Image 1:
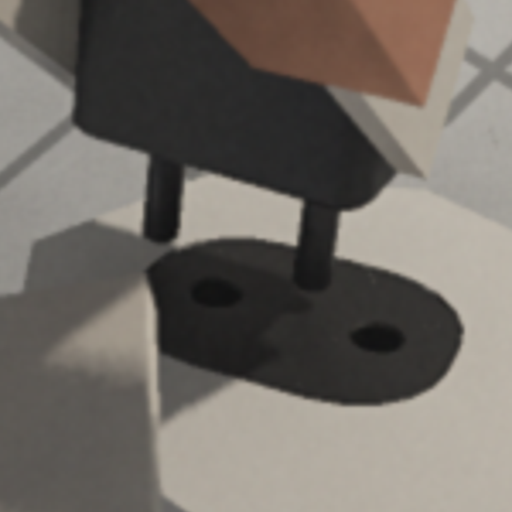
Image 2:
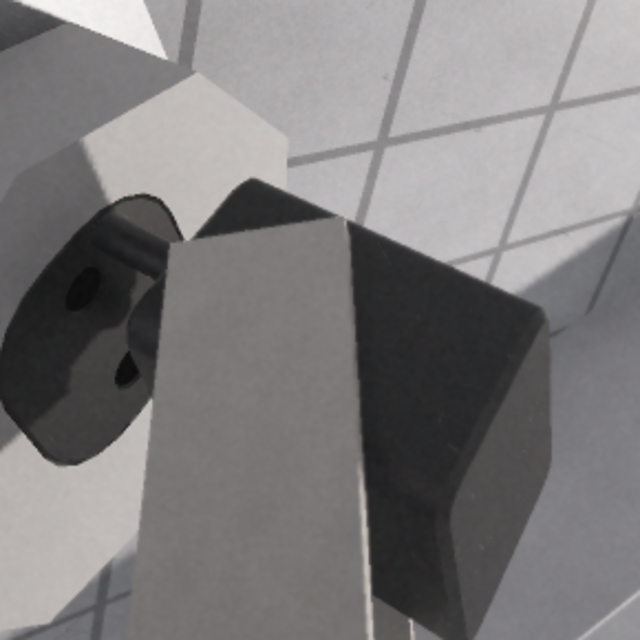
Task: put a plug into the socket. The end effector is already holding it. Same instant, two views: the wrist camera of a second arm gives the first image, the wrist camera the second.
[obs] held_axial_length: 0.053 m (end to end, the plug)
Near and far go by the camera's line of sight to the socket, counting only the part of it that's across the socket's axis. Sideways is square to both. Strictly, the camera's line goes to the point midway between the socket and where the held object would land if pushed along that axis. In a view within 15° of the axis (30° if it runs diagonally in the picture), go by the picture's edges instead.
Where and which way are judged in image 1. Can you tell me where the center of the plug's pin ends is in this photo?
[234, 260]
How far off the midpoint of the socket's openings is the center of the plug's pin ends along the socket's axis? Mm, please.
2 mm
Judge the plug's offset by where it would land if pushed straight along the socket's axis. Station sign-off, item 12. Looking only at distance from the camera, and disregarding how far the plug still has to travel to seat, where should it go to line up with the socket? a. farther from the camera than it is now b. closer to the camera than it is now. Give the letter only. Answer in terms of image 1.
b
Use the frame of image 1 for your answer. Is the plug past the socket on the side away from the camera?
Yes
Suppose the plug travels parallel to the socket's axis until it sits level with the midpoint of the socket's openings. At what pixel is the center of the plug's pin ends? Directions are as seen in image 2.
[108, 267]
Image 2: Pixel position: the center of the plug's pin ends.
[122, 275]
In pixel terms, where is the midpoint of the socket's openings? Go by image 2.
[110, 329]
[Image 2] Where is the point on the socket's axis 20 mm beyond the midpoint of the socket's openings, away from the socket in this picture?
[231, 399]
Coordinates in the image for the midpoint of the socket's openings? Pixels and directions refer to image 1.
[294, 314]
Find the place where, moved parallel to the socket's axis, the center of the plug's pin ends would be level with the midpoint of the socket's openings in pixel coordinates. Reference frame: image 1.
[232, 279]
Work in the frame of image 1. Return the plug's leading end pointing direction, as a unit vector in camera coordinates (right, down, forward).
[-0.12, 0.93, 0.34]
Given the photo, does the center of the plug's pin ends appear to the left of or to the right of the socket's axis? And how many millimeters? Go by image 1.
left, 7 mm
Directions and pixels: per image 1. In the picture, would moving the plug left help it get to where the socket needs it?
No
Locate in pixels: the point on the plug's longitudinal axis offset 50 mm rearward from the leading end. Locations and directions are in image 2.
[480, 470]
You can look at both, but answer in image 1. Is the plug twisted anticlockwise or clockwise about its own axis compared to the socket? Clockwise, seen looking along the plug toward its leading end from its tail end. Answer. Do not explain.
clockwise
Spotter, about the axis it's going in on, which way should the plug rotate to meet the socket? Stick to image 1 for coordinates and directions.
Counterclockwise
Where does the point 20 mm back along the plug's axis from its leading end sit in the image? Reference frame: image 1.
[253, 100]
